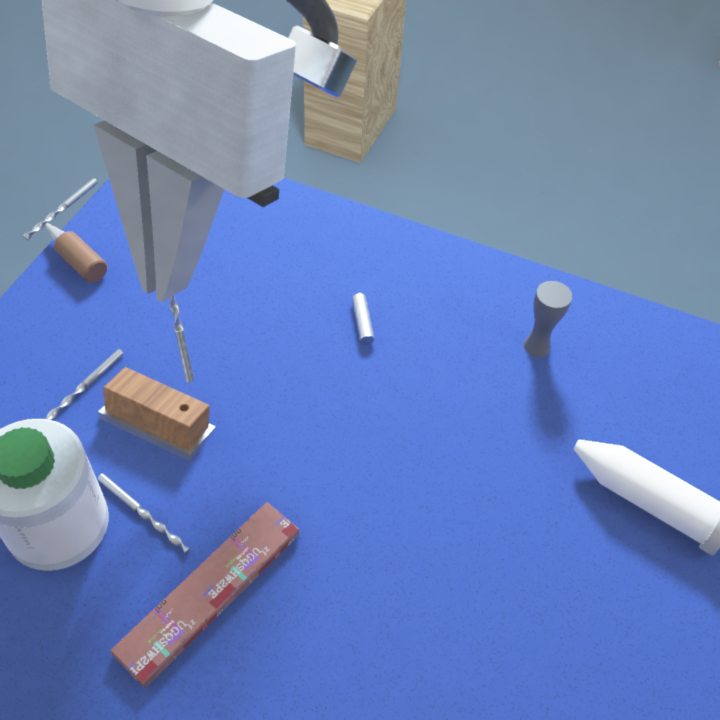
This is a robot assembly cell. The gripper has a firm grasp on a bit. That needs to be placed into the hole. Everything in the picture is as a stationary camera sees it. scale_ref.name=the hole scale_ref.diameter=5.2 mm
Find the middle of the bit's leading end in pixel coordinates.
[190, 380]

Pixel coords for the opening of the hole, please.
[184, 407]

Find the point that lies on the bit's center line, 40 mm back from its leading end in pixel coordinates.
[175, 313]

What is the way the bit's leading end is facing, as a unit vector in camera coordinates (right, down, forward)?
[0.11, 0.89, 0.45]

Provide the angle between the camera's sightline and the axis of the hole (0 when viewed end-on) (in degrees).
44 degrees

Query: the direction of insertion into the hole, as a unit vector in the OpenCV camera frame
[-0.14, 0.73, 0.66]

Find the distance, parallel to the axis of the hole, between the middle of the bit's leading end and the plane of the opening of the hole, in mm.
25.1 mm

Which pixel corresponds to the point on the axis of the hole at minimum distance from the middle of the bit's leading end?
[184, 375]

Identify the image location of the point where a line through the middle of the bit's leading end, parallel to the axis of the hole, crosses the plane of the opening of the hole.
[190, 412]

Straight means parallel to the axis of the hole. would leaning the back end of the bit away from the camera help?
no

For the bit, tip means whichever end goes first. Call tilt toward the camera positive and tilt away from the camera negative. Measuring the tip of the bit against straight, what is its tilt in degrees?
+17°

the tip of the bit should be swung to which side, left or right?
left

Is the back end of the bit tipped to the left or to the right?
left

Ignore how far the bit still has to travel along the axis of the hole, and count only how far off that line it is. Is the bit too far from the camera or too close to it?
Too close to the camera, by 4.1 mm.

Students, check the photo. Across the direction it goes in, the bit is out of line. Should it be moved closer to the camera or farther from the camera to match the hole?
Farther
